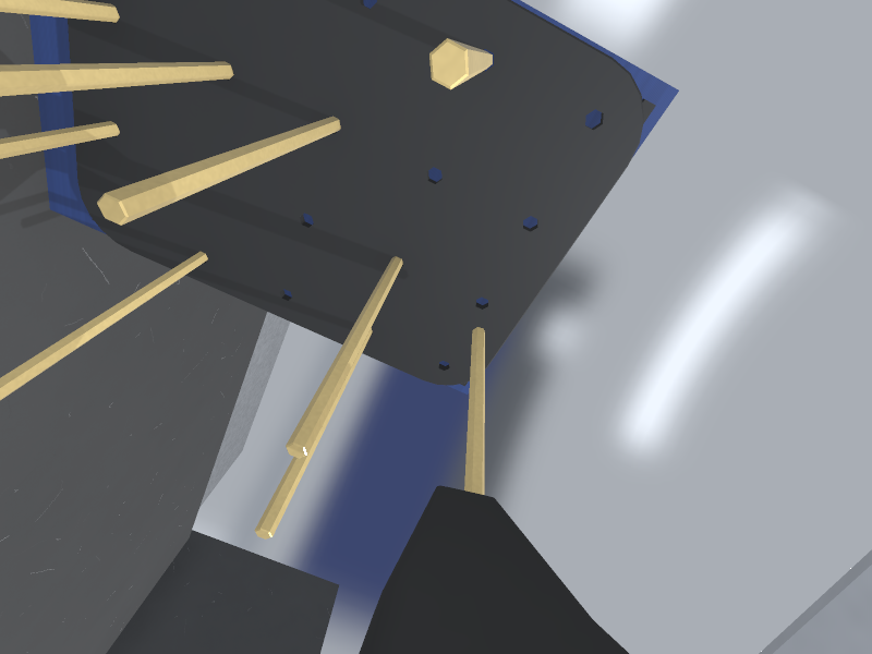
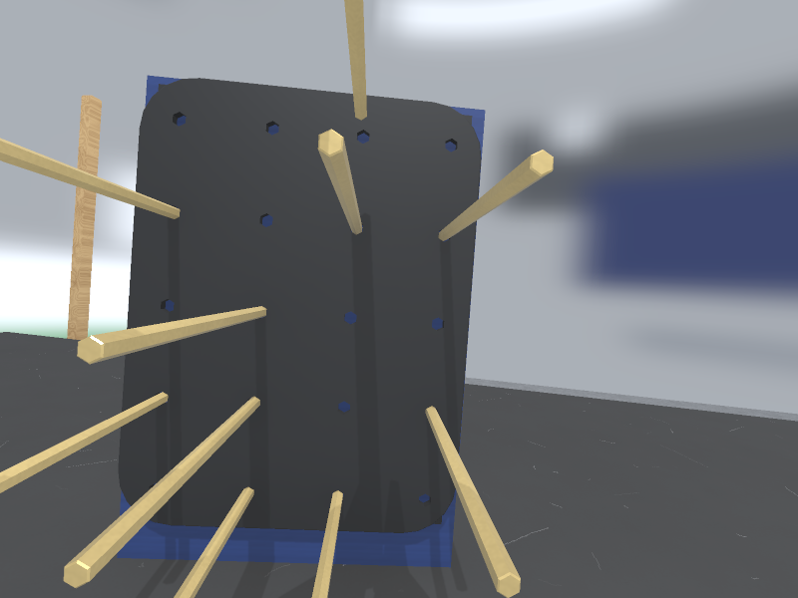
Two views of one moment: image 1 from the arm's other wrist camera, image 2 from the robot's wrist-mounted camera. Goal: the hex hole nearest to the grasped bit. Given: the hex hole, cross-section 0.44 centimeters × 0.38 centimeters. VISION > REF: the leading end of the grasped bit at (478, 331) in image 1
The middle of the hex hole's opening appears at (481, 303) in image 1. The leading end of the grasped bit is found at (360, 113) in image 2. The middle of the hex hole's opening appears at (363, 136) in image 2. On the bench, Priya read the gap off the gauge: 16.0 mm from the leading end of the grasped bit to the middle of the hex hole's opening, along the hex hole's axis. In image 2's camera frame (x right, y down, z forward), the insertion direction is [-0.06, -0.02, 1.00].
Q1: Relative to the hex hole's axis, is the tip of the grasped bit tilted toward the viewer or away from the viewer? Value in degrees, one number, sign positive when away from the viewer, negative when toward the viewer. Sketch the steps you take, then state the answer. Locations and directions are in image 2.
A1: If it were straight, the grasped bit would be seen about 24° from end-on
It's seen about 27° from end-on
Its rear end leans 27 - 24 = 3° away from the viewer, so its tip points toward the viewer
Final answer: -3
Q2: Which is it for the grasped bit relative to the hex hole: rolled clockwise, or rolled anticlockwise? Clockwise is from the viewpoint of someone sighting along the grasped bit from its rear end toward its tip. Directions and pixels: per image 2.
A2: anticlockwise
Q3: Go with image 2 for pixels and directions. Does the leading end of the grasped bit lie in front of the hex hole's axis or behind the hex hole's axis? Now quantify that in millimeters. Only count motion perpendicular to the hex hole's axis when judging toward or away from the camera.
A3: in front, 0.1 mm
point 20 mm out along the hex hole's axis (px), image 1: (478, 340)
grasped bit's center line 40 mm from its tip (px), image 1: (475, 450)
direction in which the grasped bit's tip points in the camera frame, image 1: [0.10, -0.55, 0.83]
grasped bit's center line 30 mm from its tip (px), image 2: (355, 36)
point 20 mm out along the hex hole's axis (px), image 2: (360, 106)
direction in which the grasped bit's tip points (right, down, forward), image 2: [-0.06, 0.03, 1.00]
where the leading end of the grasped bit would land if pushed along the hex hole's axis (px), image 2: (362, 137)
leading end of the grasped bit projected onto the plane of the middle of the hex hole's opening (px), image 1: (481, 302)
